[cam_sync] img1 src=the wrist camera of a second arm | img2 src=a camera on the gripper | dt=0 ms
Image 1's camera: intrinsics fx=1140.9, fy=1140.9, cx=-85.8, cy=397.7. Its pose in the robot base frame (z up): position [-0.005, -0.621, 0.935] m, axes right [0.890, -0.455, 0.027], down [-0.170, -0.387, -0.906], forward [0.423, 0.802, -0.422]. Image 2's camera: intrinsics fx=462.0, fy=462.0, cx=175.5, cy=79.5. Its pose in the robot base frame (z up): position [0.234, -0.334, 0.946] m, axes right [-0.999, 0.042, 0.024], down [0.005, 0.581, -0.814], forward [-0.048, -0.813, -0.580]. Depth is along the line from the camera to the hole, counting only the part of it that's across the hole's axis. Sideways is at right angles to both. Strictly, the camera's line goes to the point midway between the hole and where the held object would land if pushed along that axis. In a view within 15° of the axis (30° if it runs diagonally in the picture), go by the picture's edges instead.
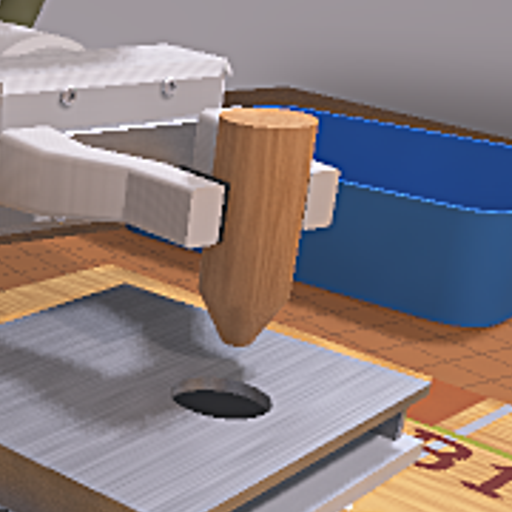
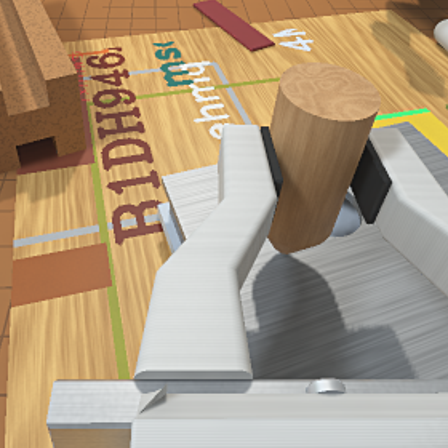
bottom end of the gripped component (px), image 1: [236, 340]
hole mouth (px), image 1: [220, 397]
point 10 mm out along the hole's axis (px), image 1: [226, 359]
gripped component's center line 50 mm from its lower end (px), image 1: [264, 147]
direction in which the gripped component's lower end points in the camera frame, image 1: [-0.01, 0.90, 0.44]
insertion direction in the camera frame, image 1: [-0.03, 0.91, 0.42]
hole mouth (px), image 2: [325, 206]
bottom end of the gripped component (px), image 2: [284, 242]
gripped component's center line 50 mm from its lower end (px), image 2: [322, 113]
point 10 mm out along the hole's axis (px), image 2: [332, 186]
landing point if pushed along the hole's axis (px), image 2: [281, 252]
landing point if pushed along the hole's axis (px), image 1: [233, 359]
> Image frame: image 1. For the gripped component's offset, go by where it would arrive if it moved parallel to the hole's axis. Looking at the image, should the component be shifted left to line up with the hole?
Yes
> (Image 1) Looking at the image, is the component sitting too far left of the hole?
No
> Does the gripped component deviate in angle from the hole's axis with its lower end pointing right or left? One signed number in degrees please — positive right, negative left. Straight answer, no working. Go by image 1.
1
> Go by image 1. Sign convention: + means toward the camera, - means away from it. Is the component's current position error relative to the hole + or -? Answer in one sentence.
The error is -.
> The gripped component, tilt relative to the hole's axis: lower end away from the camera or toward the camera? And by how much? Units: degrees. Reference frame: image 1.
away, 1°
